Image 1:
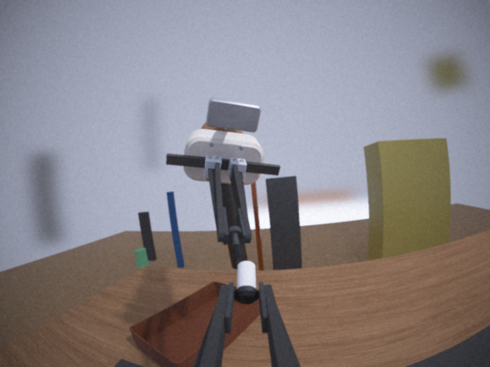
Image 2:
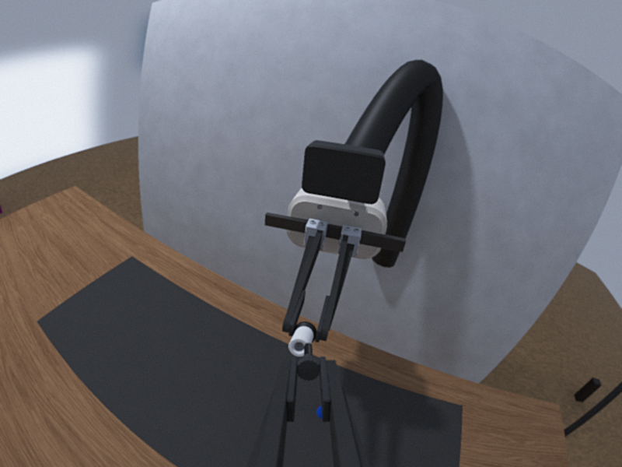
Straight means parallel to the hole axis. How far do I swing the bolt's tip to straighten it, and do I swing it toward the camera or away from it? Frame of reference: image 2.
5°, toward the camera

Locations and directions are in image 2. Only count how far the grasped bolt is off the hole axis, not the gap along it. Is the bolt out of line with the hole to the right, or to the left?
right

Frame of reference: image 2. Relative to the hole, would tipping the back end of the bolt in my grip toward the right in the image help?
No

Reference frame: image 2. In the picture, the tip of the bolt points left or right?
left

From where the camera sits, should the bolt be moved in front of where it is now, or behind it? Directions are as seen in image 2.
behind

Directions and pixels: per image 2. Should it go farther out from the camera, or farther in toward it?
Farther out from the camera, 3 mm.

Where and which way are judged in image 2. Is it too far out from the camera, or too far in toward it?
Too far in toward the camera, 3 mm.
